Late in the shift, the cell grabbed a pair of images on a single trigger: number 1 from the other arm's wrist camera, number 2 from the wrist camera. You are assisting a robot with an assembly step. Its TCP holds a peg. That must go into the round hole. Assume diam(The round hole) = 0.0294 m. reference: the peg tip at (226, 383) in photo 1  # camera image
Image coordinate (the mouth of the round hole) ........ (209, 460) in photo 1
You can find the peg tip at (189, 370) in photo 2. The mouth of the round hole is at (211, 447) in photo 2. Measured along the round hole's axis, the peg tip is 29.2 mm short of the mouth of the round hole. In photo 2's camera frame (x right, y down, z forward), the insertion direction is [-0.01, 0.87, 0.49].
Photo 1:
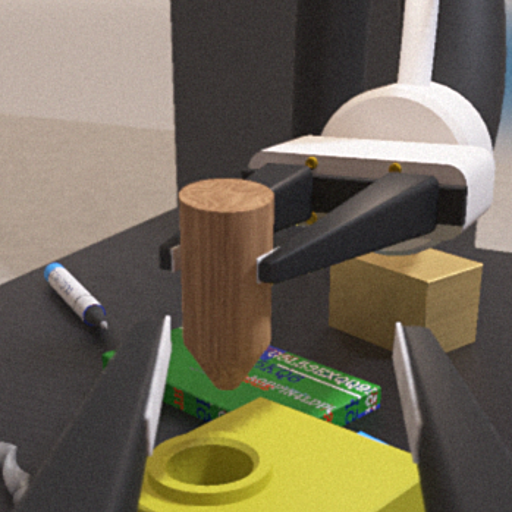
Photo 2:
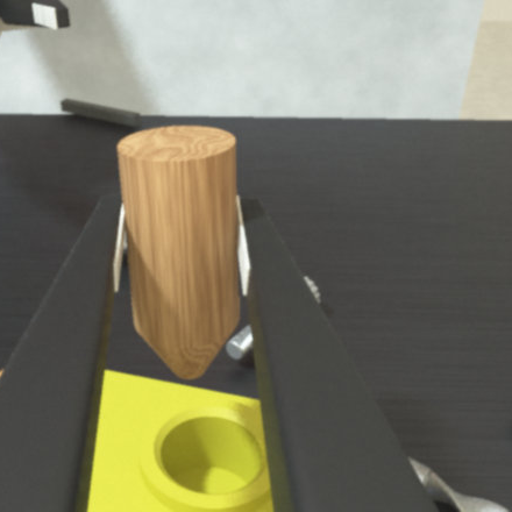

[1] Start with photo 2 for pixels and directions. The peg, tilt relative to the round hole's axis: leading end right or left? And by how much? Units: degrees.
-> 3.7 deg right
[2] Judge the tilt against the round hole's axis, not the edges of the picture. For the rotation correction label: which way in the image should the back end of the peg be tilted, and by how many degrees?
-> Right, 3.7°
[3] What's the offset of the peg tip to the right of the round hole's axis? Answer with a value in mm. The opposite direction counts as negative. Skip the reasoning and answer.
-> -6.7
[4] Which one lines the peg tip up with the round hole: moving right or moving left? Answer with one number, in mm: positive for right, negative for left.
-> 6.7
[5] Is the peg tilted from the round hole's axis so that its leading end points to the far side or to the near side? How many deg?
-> 5.0 deg to the near side
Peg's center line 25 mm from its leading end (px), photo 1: (226, 313)
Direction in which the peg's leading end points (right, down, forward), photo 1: [-0.03, 0.86, 0.51]
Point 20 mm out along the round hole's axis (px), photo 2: (213, 395)
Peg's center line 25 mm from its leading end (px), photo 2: (184, 287)
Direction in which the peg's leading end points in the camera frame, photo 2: [0.05, 0.91, 0.41]
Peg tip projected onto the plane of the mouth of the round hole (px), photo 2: (188, 448)
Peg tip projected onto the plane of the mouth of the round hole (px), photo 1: (228, 464)
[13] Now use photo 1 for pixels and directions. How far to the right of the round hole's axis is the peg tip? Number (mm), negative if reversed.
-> 6.1
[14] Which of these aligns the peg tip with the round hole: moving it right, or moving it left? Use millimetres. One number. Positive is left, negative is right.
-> 6.1
